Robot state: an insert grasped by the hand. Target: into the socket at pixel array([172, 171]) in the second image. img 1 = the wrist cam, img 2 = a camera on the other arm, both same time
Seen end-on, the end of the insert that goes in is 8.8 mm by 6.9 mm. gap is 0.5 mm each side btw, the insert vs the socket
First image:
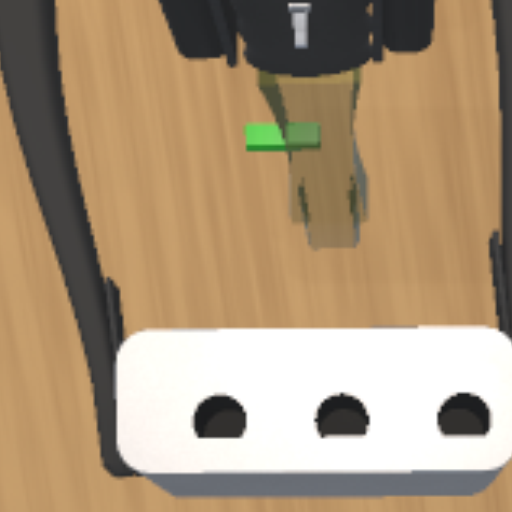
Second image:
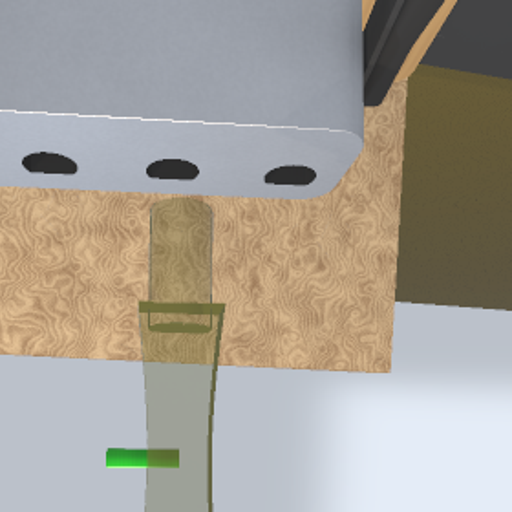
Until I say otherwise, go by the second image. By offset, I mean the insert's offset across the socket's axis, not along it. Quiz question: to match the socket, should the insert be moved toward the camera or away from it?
Away from it

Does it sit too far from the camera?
No.

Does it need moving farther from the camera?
Yes.

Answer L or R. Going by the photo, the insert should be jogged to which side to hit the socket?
L
